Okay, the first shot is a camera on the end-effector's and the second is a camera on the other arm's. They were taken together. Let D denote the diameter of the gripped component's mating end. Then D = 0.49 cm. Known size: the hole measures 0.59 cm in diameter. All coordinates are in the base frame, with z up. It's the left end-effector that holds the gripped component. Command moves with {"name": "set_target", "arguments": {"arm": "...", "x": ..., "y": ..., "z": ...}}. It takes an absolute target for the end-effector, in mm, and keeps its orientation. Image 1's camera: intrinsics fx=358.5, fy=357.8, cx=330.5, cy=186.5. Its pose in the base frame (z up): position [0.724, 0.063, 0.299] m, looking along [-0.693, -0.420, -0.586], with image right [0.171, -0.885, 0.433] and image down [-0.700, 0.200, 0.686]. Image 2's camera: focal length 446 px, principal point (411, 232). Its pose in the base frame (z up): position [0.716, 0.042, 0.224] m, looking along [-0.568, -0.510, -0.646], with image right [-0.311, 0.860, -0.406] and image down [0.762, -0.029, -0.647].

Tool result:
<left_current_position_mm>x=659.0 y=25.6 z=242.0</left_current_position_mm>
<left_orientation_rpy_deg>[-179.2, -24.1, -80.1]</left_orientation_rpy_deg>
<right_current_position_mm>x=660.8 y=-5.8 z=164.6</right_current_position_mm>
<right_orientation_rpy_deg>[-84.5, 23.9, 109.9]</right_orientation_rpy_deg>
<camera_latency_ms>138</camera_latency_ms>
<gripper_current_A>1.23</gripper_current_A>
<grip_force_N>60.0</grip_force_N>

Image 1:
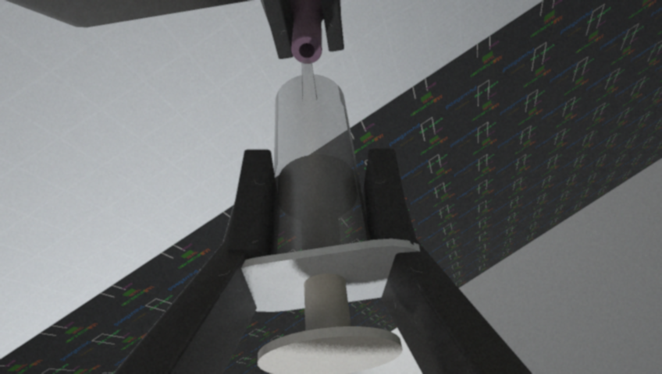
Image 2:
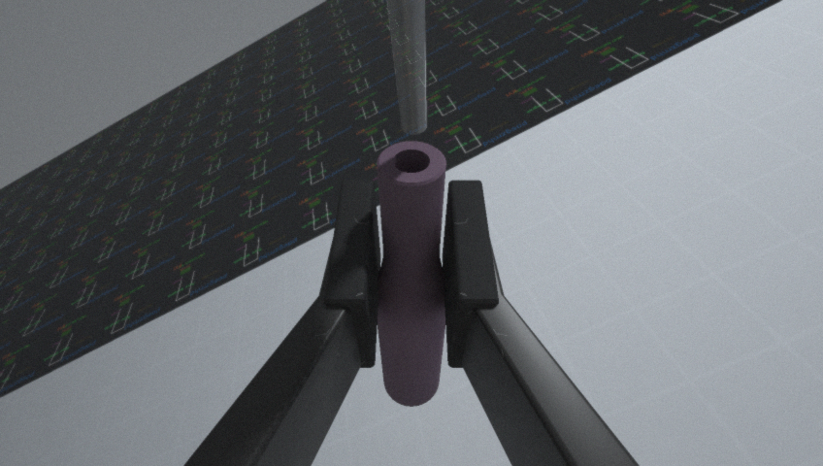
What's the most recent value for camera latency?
138 ms
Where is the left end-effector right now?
x=659.0 y=25.6 z=242.0
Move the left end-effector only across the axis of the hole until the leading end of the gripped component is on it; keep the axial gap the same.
{"name": "set_target", "arguments": {"arm": "left", "x": 661.3, "y": 26.0, "z": 242.0}}
